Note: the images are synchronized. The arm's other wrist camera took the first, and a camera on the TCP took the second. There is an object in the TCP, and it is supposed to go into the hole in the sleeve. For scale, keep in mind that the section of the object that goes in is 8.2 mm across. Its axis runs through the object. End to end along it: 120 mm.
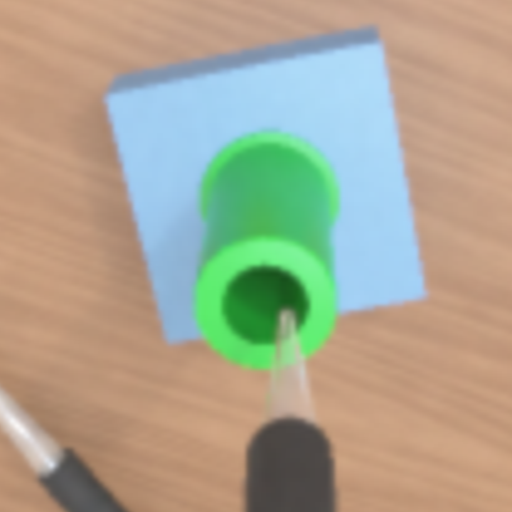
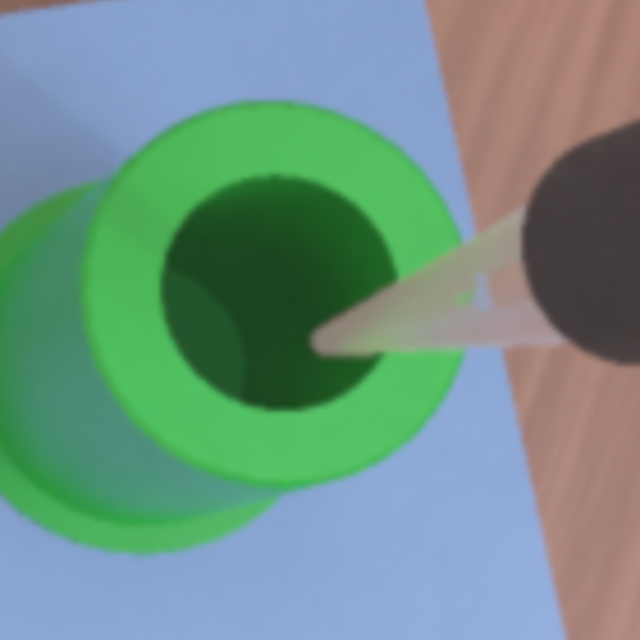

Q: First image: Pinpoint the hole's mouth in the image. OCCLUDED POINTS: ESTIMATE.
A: (265, 305)

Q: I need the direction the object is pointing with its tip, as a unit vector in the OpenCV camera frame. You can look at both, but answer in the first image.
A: [-0.01, -0.40, 0.92]

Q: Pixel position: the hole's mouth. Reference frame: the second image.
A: (281, 293)

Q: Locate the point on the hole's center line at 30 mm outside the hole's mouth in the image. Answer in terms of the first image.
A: (262, 388)

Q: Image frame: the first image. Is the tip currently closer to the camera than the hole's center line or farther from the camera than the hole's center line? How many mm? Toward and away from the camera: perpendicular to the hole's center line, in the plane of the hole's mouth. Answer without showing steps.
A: 1 mm closer

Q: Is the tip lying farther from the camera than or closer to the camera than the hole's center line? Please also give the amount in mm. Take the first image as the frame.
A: 1 mm closer

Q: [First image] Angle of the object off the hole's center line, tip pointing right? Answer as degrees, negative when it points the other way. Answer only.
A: 0

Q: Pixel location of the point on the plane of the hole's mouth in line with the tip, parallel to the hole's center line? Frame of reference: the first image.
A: (287, 298)

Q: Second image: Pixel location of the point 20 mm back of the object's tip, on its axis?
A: (428, 310)

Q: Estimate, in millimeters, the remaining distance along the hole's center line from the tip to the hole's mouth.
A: 7 mm

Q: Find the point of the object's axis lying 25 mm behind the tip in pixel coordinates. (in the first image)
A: (288, 375)

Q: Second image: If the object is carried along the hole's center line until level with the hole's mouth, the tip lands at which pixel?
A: (304, 351)

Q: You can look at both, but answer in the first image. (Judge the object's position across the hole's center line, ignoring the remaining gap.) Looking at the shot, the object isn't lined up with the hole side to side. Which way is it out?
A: Right

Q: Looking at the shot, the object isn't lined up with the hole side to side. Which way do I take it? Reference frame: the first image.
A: Left

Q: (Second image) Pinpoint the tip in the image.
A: (326, 341)

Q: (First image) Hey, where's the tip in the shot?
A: (287, 314)

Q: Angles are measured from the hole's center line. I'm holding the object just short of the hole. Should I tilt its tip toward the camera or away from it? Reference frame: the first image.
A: Toward the camera.

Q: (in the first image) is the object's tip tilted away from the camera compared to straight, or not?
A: yes
